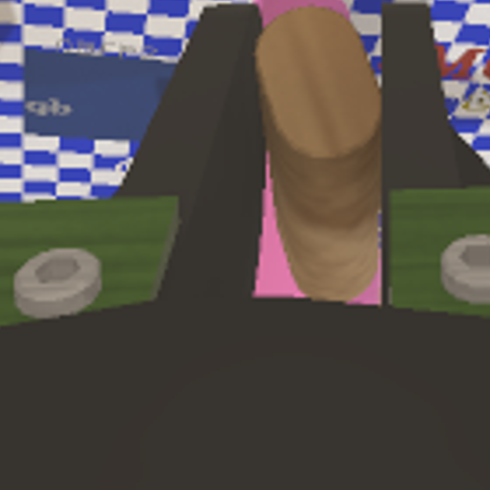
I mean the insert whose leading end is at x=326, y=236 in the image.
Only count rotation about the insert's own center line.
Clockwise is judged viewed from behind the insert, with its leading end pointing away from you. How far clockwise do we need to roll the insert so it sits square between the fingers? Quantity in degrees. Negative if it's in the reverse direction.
20
